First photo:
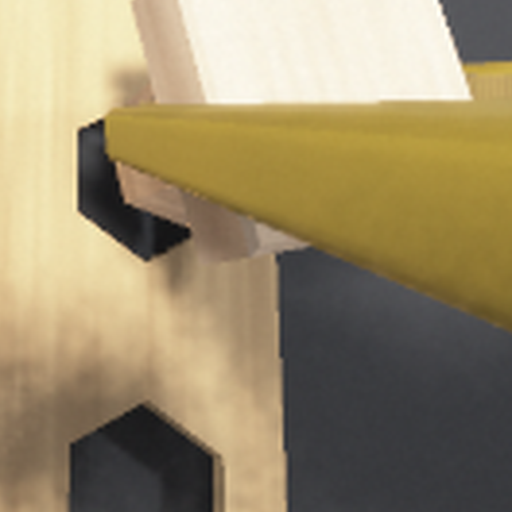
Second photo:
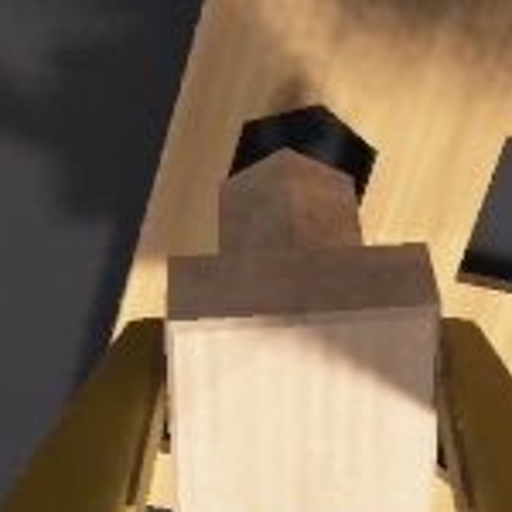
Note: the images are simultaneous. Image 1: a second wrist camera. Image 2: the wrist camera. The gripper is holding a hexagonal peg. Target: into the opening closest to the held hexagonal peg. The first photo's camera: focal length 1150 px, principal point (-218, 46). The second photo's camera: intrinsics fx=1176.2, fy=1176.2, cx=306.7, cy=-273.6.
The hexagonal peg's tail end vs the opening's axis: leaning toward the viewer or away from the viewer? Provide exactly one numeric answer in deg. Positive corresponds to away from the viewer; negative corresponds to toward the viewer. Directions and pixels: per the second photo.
1

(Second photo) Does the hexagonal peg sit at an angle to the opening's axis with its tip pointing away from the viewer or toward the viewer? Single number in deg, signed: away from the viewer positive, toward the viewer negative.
-1

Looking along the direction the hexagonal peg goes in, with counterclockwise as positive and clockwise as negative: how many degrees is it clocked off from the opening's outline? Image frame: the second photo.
15°

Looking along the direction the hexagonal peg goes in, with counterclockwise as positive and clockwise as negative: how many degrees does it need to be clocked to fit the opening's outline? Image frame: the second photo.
-15°

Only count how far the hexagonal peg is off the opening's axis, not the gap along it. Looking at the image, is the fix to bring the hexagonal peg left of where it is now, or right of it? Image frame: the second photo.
The fix is to bring it right.

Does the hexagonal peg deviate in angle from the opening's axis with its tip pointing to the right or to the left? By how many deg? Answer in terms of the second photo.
Left, 3°

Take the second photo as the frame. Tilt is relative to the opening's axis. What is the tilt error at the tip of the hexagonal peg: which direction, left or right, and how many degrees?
Left, 3°

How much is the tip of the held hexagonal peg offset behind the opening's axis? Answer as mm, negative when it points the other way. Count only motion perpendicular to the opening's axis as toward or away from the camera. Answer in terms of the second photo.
2.7

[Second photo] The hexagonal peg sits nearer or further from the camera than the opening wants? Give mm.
Further, 2.7 mm.
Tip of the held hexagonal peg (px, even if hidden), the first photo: (175, 153)
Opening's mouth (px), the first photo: (145, 179)
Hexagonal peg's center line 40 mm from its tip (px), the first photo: (338, 90)
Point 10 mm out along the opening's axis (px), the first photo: (180, 168)
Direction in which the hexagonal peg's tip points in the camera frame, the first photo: [-0.16, 0.28, 0.95]
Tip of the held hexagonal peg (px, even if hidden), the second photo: (285, 207)
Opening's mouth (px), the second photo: (300, 170)
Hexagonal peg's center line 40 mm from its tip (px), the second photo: (304, 421)
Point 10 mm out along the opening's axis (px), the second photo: (301, 211)
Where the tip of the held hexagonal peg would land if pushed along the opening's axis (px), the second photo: (284, 184)
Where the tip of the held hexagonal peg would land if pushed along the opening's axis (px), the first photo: (156, 159)
